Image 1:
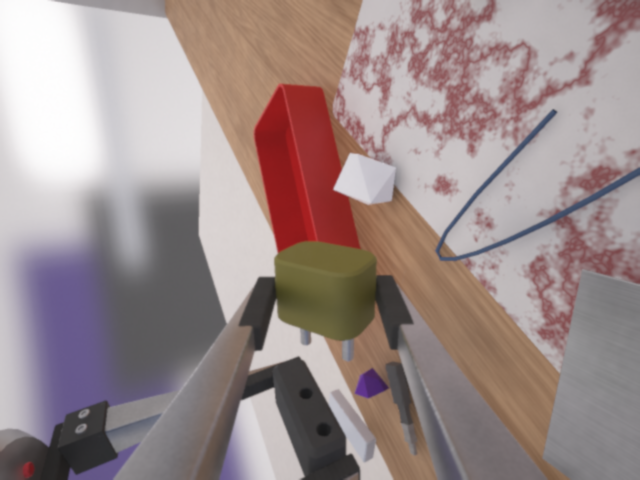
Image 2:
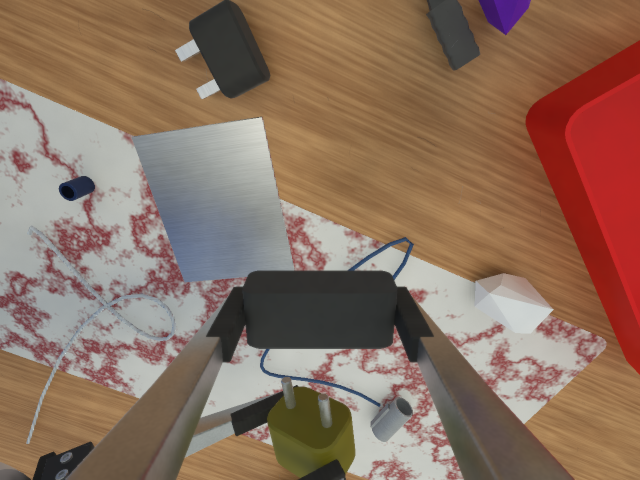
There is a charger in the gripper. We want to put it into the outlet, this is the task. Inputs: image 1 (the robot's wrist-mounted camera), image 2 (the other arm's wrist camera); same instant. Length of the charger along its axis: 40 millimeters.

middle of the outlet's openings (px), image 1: x=314, y=410
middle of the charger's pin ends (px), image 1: x=326, y=350
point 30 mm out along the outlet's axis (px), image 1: x=313, y=355
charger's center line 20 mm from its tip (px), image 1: x=325, y=304
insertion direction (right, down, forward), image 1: [0.01, 0.90, 0.43]
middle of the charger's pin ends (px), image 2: x=303, y=387
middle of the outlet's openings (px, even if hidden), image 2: x=299, y=336
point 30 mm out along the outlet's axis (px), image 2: x=300, y=400
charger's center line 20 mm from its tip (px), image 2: x=309, y=422
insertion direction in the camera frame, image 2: [0.00, -0.94, -0.35]
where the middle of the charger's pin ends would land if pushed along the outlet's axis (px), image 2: x=302, y=326
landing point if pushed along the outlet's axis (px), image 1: x=326, y=403
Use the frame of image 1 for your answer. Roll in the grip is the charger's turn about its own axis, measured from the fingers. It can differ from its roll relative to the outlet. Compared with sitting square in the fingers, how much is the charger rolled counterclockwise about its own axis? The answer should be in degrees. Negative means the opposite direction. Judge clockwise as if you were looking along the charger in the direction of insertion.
-31.5
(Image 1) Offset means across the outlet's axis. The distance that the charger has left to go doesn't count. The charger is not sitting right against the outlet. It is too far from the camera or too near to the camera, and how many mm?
Too far from the camera, by 3 mm.
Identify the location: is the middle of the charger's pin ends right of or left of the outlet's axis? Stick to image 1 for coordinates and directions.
right
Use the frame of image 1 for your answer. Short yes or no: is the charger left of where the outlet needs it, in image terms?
No
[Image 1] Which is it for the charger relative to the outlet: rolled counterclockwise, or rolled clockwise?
counterclockwise
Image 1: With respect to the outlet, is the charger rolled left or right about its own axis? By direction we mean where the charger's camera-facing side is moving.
right
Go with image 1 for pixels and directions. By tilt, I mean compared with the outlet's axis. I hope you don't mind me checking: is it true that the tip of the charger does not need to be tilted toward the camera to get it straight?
Yes
